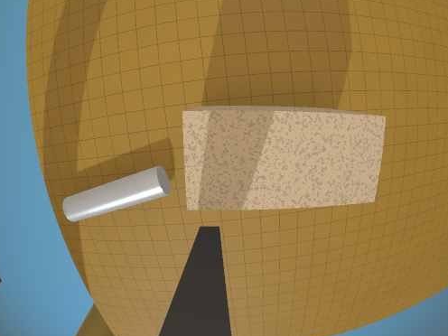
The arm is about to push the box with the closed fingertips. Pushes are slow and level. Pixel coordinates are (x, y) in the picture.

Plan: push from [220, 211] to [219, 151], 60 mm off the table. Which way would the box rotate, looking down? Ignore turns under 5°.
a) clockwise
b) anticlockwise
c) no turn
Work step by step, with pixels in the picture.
In the picture, it goes mostly up.
The center of mass is at [275, 145]. Projected to the push's height, it's at [280, 149].
The push's line passes left of the center of mass.
Pushing up, left of the center of mass, turns it clockwise.
Answer: a
